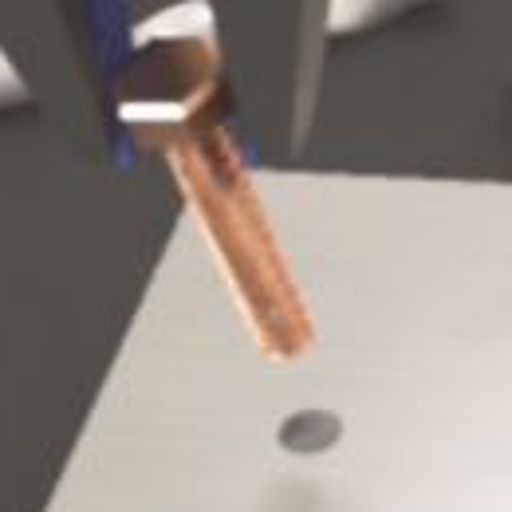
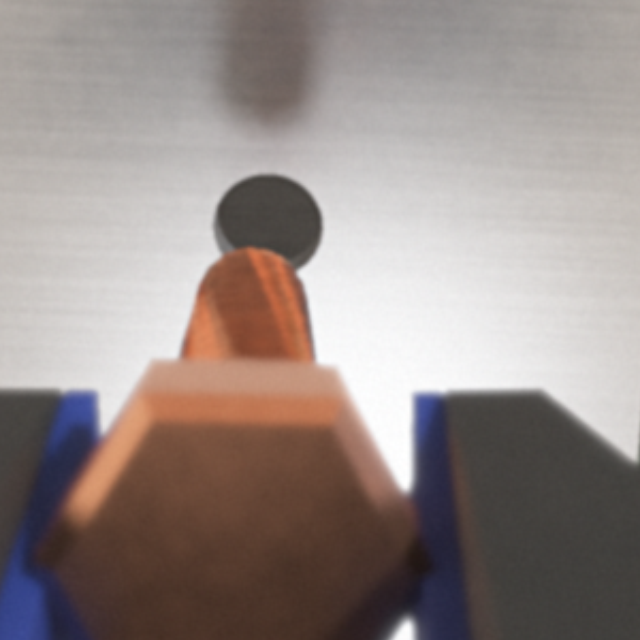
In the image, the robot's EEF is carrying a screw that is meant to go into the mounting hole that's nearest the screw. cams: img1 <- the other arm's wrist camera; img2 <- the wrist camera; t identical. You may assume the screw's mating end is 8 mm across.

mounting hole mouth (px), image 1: (310, 431)
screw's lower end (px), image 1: (286, 337)
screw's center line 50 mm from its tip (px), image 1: (166, 75)
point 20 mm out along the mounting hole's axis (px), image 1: (284, 327)
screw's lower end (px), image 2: (251, 303)
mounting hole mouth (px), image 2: (268, 227)
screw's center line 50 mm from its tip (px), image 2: (236, 569)
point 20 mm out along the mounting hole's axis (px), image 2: (253, 318)
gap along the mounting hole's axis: 18.8 mm
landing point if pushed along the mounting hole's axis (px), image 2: (265, 220)
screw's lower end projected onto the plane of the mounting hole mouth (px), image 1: (311, 434)
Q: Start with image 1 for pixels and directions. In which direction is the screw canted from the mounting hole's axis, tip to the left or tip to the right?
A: right
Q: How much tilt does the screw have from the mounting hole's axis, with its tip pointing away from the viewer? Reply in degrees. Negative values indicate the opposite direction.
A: 8
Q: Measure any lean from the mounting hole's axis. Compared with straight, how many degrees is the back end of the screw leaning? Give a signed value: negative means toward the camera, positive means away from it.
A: -8°
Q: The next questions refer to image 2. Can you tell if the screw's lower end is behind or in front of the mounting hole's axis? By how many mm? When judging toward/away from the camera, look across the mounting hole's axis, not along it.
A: in front, 0.5 mm
